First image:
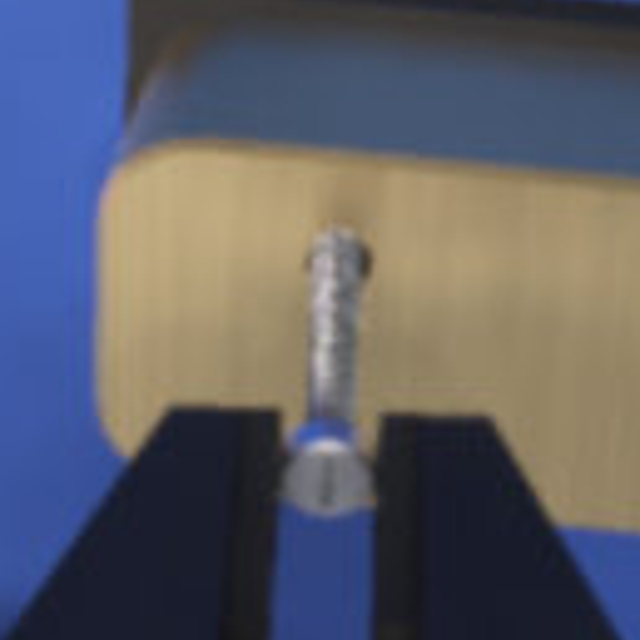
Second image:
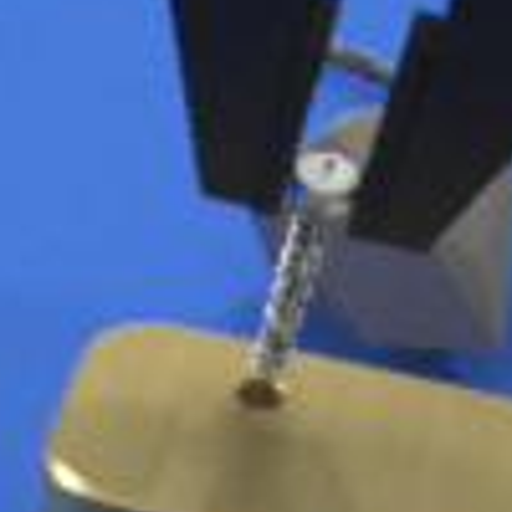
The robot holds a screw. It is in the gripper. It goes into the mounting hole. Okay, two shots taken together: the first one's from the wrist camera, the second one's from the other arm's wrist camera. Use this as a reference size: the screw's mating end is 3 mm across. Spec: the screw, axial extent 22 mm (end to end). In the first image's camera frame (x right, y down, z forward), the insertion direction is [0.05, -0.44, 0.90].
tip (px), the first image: [338, 246]
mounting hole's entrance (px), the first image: [340, 265]
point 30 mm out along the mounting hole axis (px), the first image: [284, 536]
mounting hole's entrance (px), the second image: [261, 393]
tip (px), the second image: [268, 365]
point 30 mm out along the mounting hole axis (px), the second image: [319, 100]
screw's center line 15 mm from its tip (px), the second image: [306, 239]
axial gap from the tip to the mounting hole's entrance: 1.5 mm
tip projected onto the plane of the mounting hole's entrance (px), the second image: [265, 378]
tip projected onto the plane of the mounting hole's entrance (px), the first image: [340, 235]
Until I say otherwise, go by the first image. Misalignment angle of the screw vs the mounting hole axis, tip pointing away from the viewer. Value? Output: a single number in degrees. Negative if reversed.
-6.7
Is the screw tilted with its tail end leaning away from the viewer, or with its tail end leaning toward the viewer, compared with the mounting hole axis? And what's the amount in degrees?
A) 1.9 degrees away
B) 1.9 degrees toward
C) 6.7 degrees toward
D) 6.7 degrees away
D
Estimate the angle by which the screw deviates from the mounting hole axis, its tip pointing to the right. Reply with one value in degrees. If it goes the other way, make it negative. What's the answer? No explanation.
-5.6
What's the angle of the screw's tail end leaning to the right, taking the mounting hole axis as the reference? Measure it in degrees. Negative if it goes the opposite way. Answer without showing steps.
5.6
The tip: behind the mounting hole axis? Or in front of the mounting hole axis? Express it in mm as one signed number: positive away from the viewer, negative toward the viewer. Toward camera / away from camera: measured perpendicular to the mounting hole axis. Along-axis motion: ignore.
-2.3
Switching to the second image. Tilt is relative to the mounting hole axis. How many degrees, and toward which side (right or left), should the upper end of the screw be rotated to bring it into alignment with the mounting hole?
4.2° to the left
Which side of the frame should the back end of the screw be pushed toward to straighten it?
Left
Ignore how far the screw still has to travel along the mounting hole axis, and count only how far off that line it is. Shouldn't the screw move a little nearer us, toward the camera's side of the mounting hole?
Yes
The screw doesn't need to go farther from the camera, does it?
No, it doesn't.
